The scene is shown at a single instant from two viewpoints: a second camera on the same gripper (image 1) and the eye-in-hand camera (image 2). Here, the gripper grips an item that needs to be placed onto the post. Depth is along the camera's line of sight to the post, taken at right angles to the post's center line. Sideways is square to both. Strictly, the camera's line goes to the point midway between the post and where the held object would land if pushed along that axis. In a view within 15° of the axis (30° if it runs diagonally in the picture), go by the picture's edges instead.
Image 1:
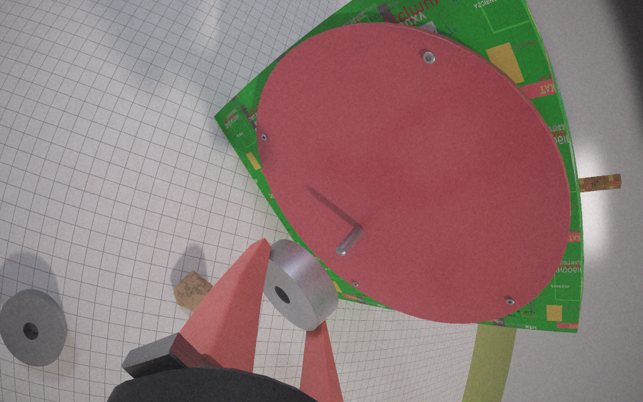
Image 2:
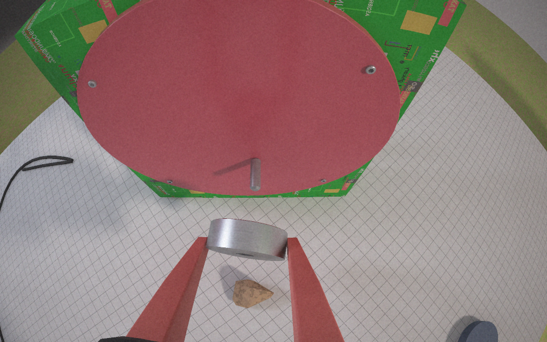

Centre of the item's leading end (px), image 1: (304, 277)
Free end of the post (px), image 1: (339, 252)
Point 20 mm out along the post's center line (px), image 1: (315, 280)
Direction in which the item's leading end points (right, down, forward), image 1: [0.68, -0.46, 0.57]
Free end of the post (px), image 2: (255, 190)
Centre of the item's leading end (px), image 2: (249, 229)
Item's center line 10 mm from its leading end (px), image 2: (246, 246)
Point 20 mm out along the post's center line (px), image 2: (254, 224)
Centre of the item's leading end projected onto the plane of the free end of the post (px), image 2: (249, 192)
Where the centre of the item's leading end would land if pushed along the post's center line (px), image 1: (331, 247)
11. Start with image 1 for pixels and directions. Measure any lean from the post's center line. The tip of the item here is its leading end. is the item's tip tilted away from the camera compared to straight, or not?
yes
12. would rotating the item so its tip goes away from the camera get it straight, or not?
no
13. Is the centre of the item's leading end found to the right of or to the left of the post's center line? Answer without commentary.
Left
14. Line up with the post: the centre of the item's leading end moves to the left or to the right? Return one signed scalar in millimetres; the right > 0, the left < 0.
+4.9
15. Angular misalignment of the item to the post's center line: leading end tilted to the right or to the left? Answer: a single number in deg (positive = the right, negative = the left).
+7
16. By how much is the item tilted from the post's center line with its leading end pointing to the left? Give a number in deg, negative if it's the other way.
-7
